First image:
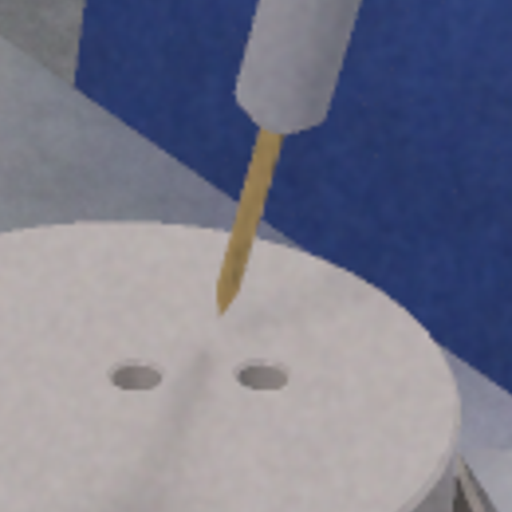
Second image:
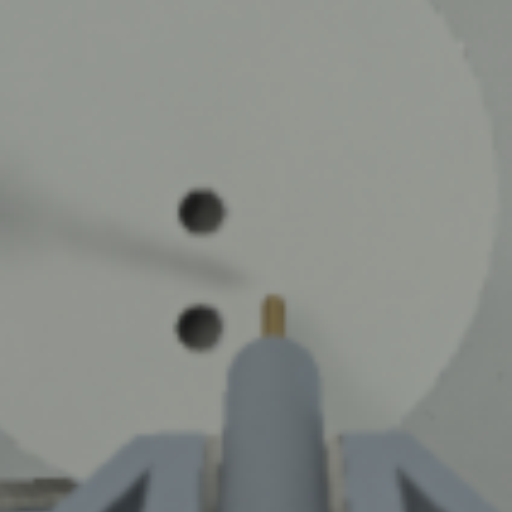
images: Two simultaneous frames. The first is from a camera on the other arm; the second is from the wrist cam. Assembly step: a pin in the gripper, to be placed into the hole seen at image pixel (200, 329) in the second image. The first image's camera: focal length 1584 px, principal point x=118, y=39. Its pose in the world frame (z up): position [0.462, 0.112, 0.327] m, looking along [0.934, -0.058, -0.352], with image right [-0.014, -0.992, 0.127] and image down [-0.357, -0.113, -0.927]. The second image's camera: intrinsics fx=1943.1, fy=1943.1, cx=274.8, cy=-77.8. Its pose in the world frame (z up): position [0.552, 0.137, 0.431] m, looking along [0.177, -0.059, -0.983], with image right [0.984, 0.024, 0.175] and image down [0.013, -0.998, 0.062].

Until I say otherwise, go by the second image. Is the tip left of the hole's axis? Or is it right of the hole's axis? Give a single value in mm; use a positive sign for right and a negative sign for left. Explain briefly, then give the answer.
Tip at x=273, y=295, hole at x=200, y=329
Gap along the axis ≈ 2.0 mm
Pushed straight in, it lands at x=269, y=292
Its miss has a component of 69.2 px right
Scale that way ≈ 10.53 px/mm
Offset = 69.2 / 10.53 = 6.6 mm
Answer: 6.6
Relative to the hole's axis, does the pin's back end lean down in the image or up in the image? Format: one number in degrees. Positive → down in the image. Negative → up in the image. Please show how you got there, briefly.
Tip at x=273, y=295
30 mm back along its center line: x=273, y=413
If it were straight, that would be at x=346, y=342
The difference has a component of 70.5 px down in the image
At about 13.02 px/mm, that's 70.5 / 13.02 = 5.4 mm
Its back end leans asin(5.4 / 30) = 10° that way, so its tip points up in the image
Answer: 10
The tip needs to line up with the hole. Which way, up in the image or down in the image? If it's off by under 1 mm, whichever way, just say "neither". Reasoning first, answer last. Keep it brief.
Tip at x=273, y=295, hole at x=200, y=329
Gap along the axis ≈ 2.0 mm
Pushed straight in, it lands at x=269, y=292
Its miss has a component of 34.7 px up in the image
Scale that way ≈ 10.8 px/mm
Offset = 34.7 / 10.8 = 3.2 mm
Answer: down
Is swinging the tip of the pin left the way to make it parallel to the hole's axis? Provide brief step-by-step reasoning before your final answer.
Tip at x=273, y=295
30 mm back along its center line: x=273, y=413
If it were straight, that would be at x=346, y=342
The difference has a component of 70.6 px left
At about 12.58 px/mm, that's 70.6 / 12.58 = 5.6 mm
Its back end leans asin(5.6 / 30) = 11° that way, so its tip points right
Answer: yes
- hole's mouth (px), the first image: x=263, y=374
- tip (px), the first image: x=220, y=315
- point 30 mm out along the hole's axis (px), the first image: x=275, y=43
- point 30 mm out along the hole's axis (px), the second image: x=259, y=383
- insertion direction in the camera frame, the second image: [-0.19, 0.06, 0.98]
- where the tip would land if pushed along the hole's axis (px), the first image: x=219, y=334
